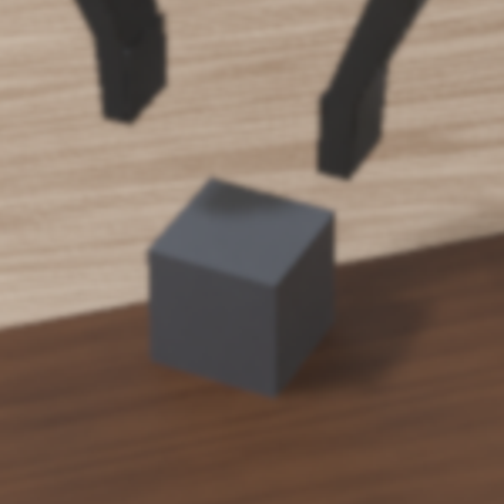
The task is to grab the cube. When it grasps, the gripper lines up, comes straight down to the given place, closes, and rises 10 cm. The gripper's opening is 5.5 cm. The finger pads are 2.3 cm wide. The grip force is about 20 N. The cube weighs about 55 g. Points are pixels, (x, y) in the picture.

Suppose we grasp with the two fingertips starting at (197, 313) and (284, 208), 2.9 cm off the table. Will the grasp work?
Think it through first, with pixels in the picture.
Way in: clear.
The fingers overlap it by 1.0 cm from their tips.
Width at the pads: 3.9 cm
Once gripped, the pads press on it head-on.
Weight: about 55 g
Center of mass: (242, 286), 0.0 cm horizontally from the middle of where it's gripped
The pads can hold that.
Answer: Yes
